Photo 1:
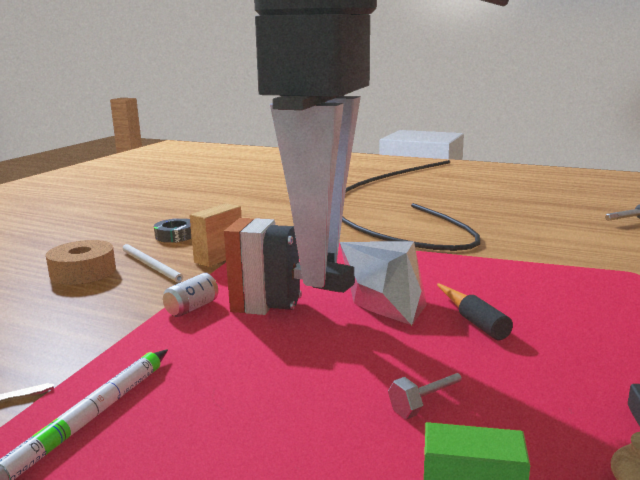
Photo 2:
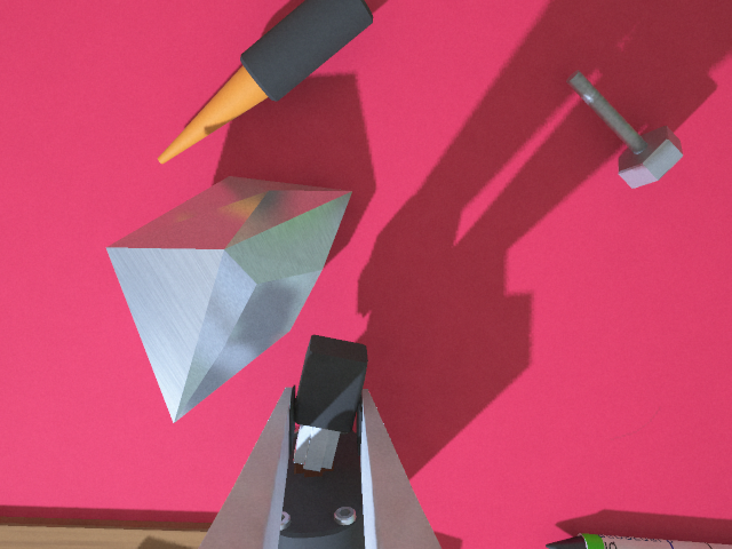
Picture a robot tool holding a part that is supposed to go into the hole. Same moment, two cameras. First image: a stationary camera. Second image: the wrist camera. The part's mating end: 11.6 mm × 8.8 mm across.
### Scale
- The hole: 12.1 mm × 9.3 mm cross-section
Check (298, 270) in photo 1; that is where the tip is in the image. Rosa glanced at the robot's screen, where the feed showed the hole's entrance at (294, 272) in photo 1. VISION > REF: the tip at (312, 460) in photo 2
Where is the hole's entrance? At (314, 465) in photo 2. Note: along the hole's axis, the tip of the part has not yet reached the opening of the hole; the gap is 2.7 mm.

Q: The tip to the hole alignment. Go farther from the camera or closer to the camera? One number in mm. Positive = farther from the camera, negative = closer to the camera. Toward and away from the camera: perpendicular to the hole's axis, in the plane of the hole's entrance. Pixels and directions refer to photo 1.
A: 0
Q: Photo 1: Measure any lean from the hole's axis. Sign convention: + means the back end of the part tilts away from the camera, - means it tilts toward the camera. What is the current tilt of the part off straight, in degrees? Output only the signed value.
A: -15.4
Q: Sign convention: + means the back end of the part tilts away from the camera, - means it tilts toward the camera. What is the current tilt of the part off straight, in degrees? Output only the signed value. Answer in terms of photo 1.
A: -15.4
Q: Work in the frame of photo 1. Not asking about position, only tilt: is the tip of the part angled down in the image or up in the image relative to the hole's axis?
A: up
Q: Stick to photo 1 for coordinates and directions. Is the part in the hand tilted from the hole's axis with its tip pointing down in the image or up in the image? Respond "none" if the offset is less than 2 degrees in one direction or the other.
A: up
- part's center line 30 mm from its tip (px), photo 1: (337, 277)
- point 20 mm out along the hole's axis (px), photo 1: (323, 274)
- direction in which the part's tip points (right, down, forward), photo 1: [-0.87, -0.12, 0.48]
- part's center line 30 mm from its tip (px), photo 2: (333, 372)
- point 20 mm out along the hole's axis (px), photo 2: (308, 407)
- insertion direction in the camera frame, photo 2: [0.06, 0.96, 0.28]
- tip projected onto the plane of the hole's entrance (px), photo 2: (313, 467)
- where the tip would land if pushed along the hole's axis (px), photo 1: (294, 270)
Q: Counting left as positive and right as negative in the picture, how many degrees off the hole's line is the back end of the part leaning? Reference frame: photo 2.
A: -16.1°
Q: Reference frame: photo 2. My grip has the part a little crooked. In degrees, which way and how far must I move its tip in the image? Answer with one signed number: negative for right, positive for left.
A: -16.1°
